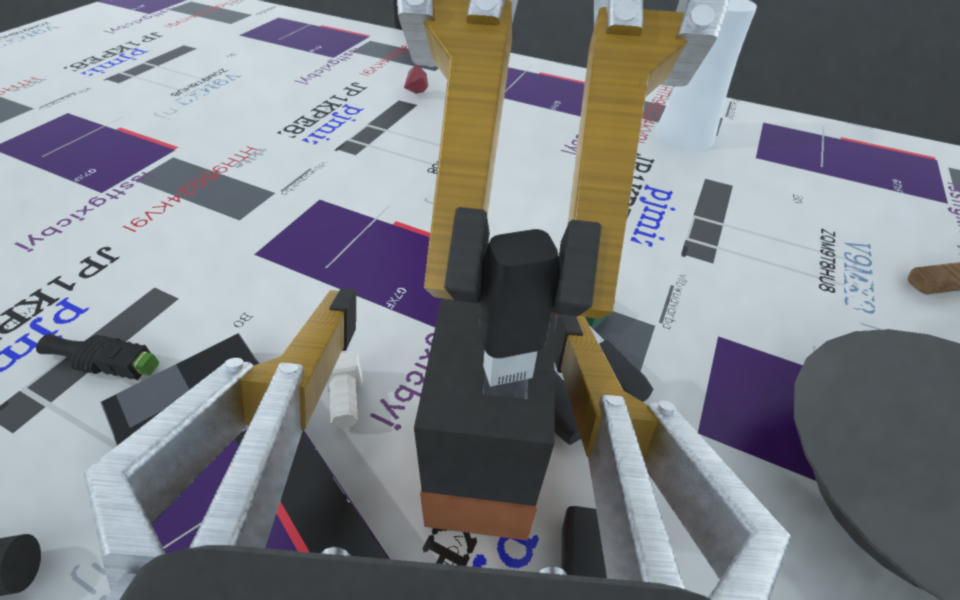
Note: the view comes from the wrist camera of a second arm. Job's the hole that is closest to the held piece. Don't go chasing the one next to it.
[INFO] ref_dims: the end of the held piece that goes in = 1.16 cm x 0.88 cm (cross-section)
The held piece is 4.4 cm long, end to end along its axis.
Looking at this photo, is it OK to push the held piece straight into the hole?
Not yet. Turn the held piece 21° clockwise, as seen from its back end. Then push it straight in.
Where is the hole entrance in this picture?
(505, 385)
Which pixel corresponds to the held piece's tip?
(507, 372)
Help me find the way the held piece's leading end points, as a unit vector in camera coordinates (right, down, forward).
[-0.01, 0.67, 0.74]
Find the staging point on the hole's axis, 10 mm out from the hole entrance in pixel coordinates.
(508, 364)
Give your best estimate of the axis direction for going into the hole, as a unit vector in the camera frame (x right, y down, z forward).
[-0.01, 0.68, 0.74]
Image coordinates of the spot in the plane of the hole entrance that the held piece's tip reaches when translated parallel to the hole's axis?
(505, 385)
